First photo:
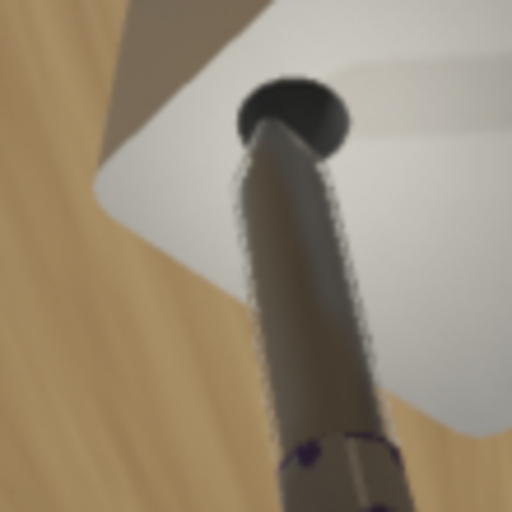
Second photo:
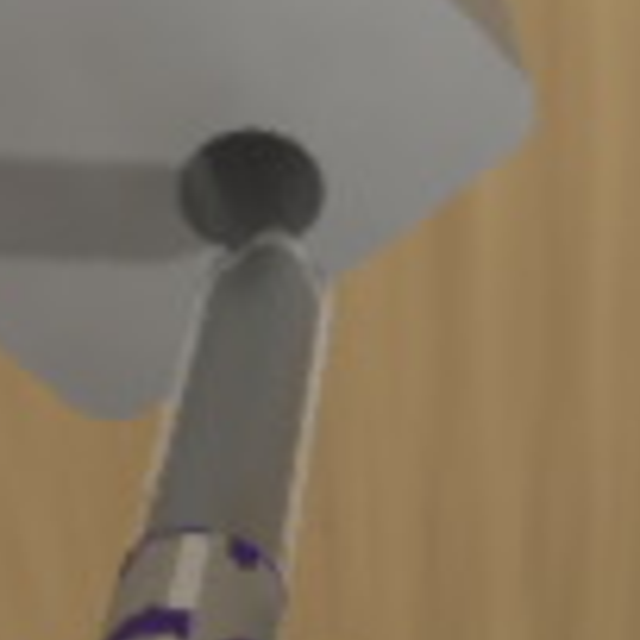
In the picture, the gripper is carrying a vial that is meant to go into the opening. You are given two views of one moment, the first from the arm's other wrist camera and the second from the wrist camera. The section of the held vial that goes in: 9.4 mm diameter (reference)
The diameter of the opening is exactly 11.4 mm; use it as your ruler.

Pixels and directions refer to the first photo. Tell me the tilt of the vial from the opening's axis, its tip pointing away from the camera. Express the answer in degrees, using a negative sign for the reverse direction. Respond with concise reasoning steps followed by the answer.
Tip at (270, 127)
30 mm back along its center line: (317, 367)
If it were straight, that would be at (272, 352)
The difference has a component of 18.2 px away from the camera
At about 8.64 px/mm, that's 18.2 / 8.64 = 2.1 mm
Its back end leans asin(2.1 / 30) = 4° that way, so its tip points toward the camera
Answer: -4
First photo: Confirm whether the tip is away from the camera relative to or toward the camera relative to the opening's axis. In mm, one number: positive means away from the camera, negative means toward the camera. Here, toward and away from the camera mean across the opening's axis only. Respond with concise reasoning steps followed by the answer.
The first photo: tip at (270, 127), opening at (293, 124)
The second photo: tip at (277, 241), opening at (250, 192)
Let g be the gap along the axis, d the offset away from the first photo's camera, and s the offset to the right in the first photo
s ≈ -2.2 mm
In the first photo it looks 0.2 mm out along the axis: 0.59 g + 0.81 d + 0.01 s = 0.2
In the second photo it looks 3.7 mm out along the axis: 0.55 g - 0.83 d - 0.06 s = 3.7
Solving: g = 3.3 mm, d = -2.1 mm
Answer: -2.1
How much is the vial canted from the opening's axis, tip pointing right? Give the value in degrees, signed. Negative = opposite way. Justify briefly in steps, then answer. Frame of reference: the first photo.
Tip at (270, 127)
30 mm back along its center line: (317, 367)
If it were straight, that would be at (272, 352)
The difference has a component of 45.0 px right
At about 12.73 px/mm, that's 45.0 / 12.73 = 3.5 mm
Its back end leans asin(3.5 / 30) = 7° that way, so its tip points left
Answer: -7
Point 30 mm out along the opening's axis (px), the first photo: (300, 340)
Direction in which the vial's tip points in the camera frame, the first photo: [-0.21, -0.56, 0.80]
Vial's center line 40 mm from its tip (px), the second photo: (201, 590)
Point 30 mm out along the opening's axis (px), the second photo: (247, 452)
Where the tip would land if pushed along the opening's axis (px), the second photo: (277, 216)
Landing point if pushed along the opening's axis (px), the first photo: (270, 107)
